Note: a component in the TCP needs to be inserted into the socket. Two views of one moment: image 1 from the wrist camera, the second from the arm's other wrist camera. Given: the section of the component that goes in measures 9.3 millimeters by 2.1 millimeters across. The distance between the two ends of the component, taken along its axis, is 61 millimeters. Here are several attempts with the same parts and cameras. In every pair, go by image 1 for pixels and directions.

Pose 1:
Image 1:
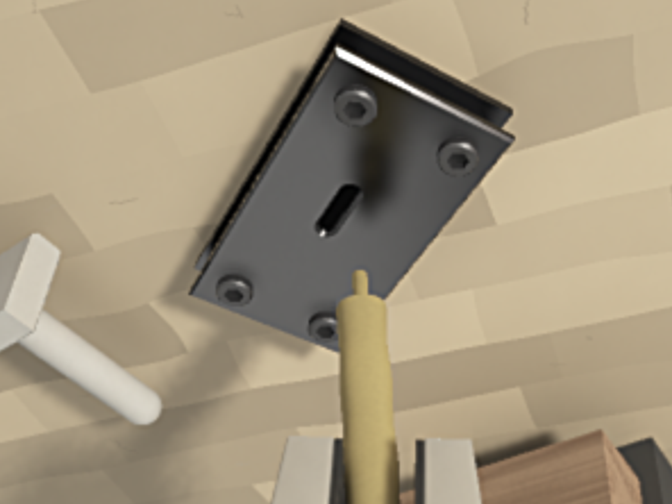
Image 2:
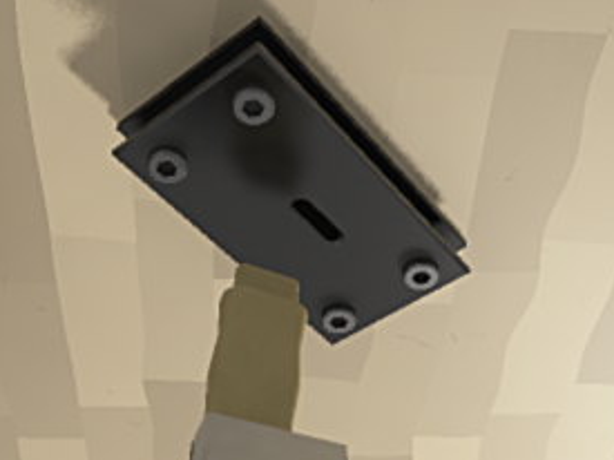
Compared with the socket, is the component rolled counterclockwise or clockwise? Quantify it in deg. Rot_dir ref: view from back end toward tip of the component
counterclockwise, 30°

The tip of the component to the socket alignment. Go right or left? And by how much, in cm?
left, 0.4 cm

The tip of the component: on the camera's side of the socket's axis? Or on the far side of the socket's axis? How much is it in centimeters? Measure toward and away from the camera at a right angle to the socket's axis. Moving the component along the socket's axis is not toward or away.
far side, 0.6 cm
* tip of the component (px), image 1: (360, 291)
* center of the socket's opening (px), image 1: (338, 210)
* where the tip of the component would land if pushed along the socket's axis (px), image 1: (363, 243)
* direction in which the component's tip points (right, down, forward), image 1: [-0.08, -0.78, 0.62]

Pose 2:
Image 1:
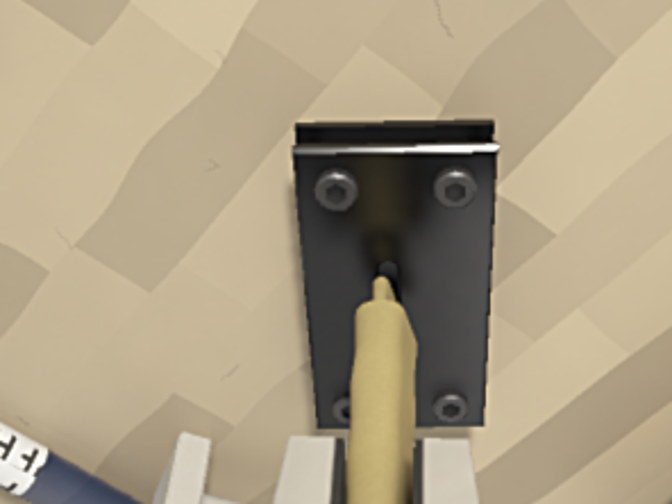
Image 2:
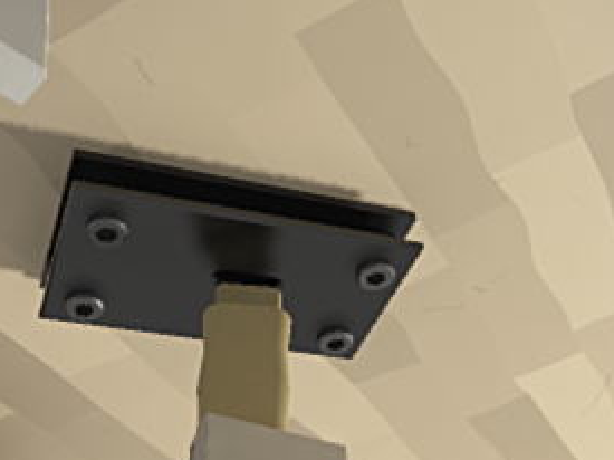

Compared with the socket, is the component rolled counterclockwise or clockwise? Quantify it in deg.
counterclockwise, 14°

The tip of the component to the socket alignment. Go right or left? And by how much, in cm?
0.0 cm

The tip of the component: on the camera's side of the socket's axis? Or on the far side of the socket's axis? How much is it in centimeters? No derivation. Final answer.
0.0 cm
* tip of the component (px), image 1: (388, 299)
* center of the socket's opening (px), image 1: (388, 291)
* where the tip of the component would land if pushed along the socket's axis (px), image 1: (388, 292)
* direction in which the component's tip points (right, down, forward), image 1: [0.01, -0.75, 0.66]

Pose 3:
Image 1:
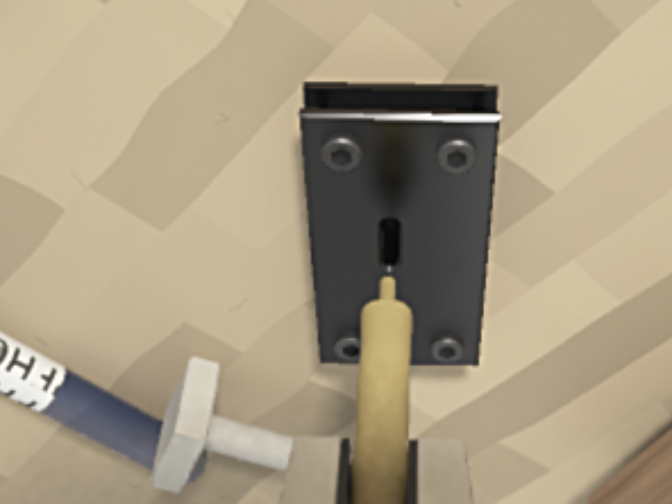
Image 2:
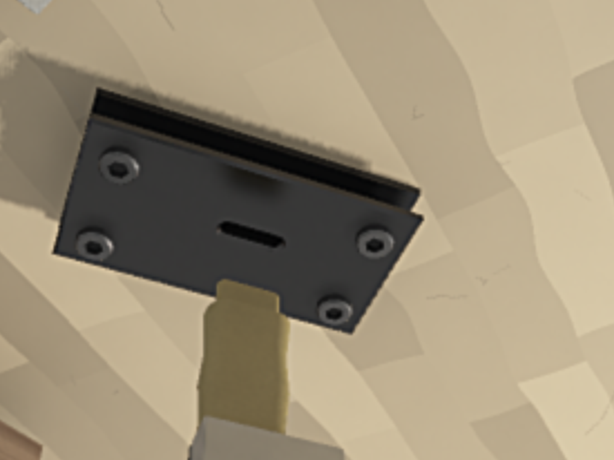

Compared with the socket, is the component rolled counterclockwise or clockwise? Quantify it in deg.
0°

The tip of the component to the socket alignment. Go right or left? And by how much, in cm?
0.0 cm

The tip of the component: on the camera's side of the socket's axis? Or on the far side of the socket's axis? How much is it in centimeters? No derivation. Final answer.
0.0 cm
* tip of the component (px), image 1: (388, 299)
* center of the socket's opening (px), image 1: (390, 244)
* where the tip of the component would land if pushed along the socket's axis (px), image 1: (390, 244)
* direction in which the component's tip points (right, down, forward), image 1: [0.01, -0.75, 0.66]

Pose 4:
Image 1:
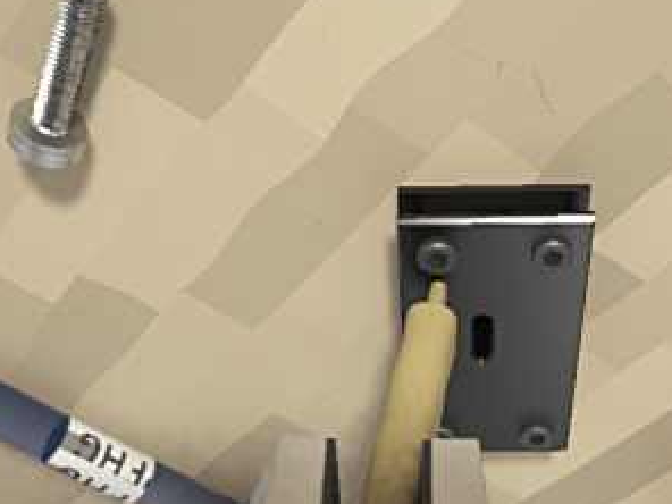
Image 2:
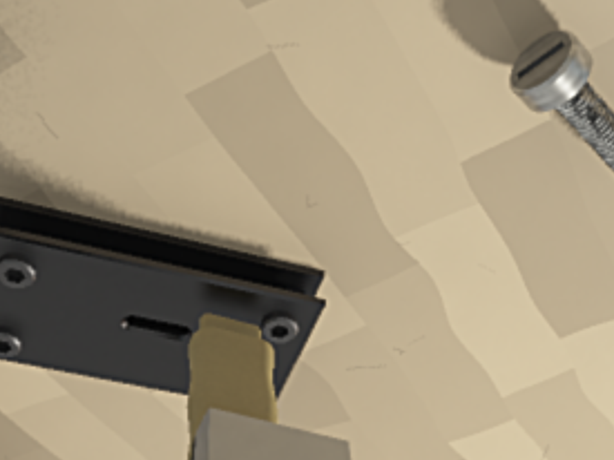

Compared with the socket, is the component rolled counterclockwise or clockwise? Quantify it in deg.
clockwise, 2°

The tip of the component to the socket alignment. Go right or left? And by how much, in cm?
right, 0.6 cm

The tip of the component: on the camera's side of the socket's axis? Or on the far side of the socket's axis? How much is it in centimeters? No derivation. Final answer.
camera's side, 1.0 cm
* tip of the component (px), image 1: (438, 304)
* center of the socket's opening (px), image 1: (482, 339)
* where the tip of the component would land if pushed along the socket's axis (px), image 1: (438, 292)
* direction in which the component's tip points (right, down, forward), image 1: [0.18, -0.73, 0.66]

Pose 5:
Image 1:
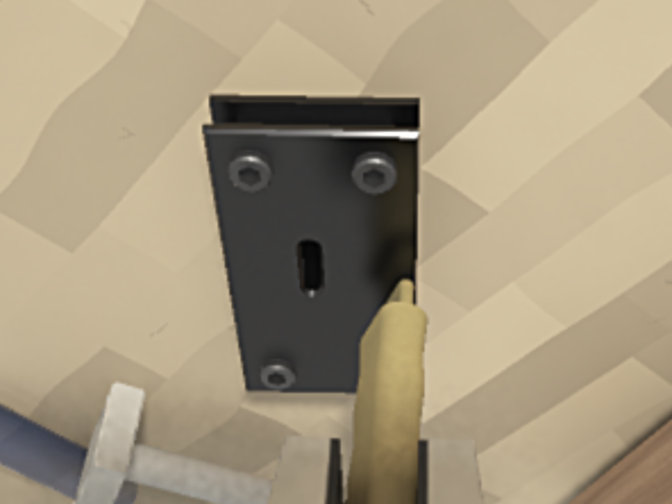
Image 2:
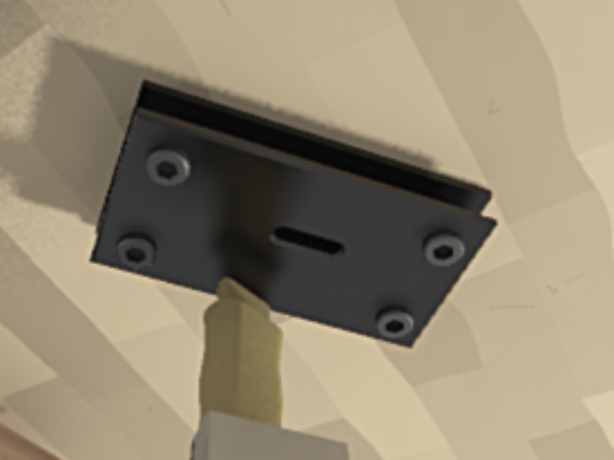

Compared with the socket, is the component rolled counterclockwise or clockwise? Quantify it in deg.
clockwise, 24°

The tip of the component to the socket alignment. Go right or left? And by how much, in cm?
left, 1.2 cm

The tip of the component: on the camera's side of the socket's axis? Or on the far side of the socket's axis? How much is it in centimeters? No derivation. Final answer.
far side, 0.4 cm
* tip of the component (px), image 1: (395, 300)
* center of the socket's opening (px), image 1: (311, 268)
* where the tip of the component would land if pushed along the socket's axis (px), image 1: (396, 295)
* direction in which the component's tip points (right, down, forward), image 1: [0.04, -0.75, 0.66]

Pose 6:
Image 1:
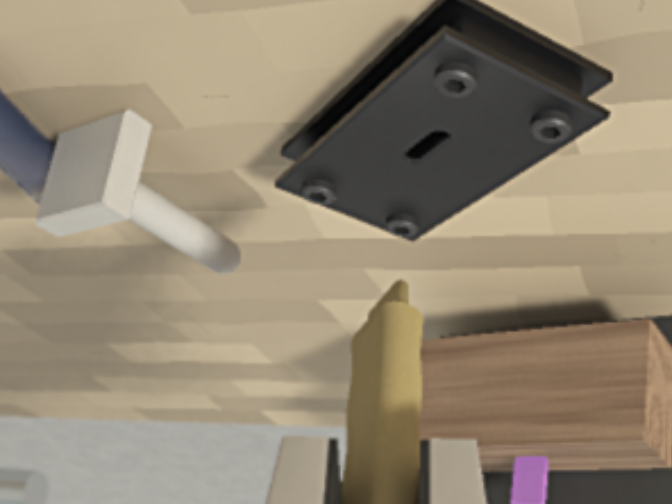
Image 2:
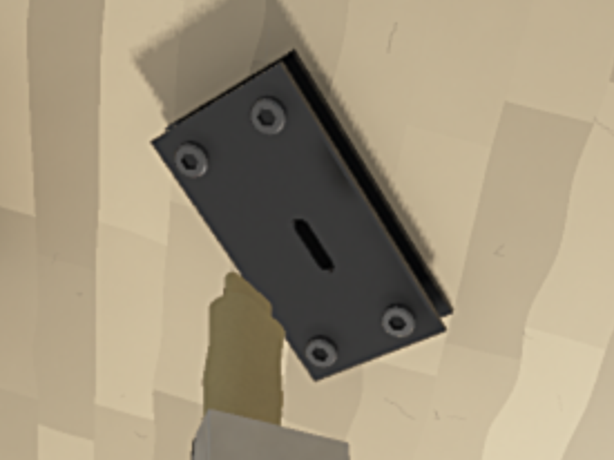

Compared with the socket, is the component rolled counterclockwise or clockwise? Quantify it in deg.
counterclockwise, 1°

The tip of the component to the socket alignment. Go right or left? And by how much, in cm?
right, 0.2 cm

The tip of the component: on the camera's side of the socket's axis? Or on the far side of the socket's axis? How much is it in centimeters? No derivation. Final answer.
far side, 0.4 cm
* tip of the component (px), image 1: (388, 299)
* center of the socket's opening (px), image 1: (426, 147)
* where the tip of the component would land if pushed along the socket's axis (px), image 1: (407, 161)
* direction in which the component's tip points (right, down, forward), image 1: [0.01, -0.75, 0.66]
